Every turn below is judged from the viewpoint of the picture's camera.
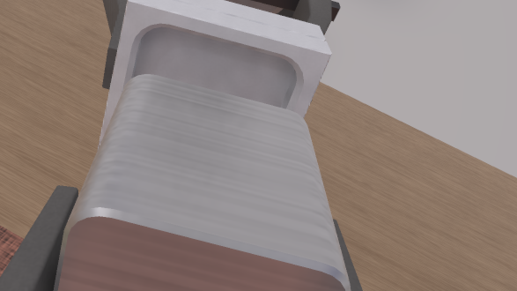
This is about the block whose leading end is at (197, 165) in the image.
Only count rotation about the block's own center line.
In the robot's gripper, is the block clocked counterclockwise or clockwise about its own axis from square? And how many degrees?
Clockwise, 9.9°
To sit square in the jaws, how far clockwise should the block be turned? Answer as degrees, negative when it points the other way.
-9.9
